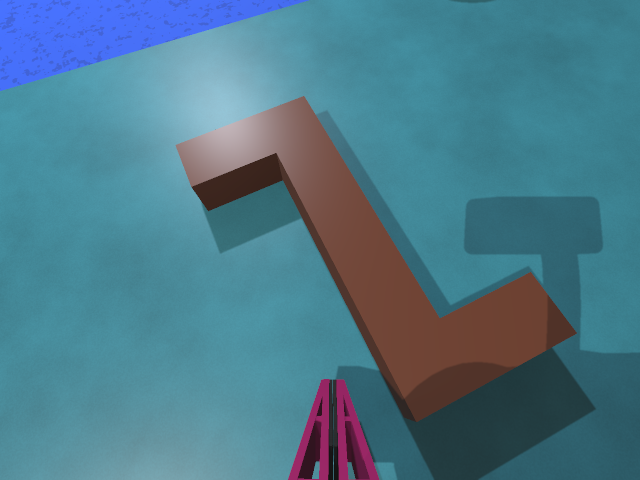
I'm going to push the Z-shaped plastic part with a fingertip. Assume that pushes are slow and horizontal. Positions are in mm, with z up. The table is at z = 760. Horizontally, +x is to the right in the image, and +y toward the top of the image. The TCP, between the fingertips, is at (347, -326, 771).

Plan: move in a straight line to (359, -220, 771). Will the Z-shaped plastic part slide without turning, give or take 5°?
Yes
